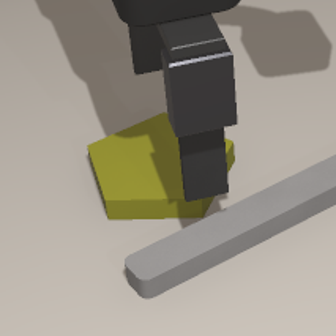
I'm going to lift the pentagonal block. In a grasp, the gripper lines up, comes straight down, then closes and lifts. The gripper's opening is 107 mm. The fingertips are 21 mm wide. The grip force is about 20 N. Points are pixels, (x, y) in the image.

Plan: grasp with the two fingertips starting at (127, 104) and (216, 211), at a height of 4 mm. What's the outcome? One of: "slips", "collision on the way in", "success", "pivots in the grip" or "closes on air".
success
